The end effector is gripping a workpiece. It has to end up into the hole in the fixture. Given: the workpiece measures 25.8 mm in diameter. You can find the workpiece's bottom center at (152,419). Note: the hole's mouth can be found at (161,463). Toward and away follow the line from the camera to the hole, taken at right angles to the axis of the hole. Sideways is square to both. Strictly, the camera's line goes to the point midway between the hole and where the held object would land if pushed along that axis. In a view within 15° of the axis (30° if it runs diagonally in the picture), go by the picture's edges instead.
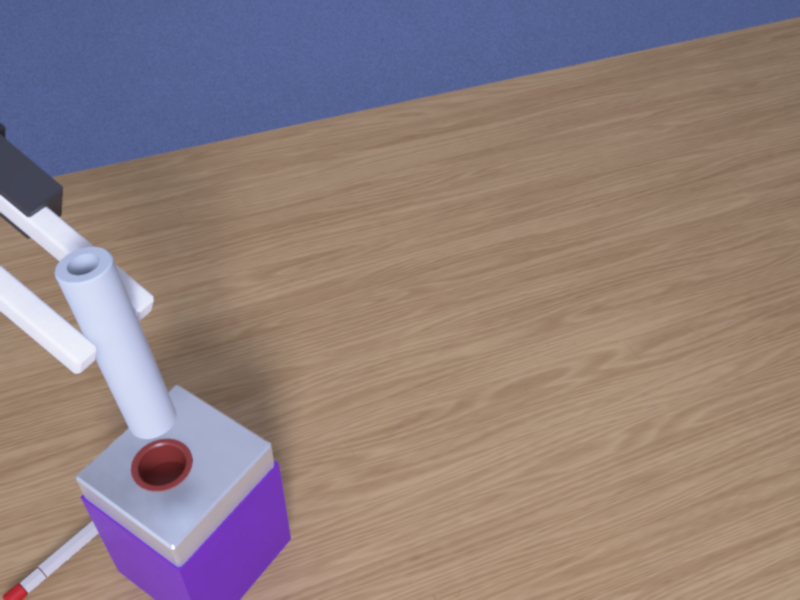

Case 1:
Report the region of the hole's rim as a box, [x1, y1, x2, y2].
[137, 444, 185, 484]

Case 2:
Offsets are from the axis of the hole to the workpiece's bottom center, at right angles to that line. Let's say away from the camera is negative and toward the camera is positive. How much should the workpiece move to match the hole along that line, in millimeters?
+3.5 mm

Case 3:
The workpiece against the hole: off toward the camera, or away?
away

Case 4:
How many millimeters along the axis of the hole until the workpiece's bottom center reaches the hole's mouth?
37.1 mm

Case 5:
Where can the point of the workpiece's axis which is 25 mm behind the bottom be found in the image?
(139,390)

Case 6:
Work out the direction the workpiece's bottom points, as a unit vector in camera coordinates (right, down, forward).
[0.07, 0.72, 0.69]

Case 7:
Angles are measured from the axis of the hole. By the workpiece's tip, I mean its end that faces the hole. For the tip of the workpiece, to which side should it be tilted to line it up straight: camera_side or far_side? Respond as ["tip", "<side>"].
["tip", "far_side"]

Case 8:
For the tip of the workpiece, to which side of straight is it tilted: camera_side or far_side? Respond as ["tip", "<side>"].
["tip", "camera_side"]

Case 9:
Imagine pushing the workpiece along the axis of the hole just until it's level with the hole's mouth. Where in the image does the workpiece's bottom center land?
(165,457)

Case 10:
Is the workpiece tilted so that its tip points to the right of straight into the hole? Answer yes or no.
yes

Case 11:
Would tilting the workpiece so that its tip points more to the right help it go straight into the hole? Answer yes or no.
no

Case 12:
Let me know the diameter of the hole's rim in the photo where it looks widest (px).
49

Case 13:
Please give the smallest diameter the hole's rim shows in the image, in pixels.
38

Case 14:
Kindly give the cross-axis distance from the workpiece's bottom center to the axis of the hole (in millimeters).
4.8
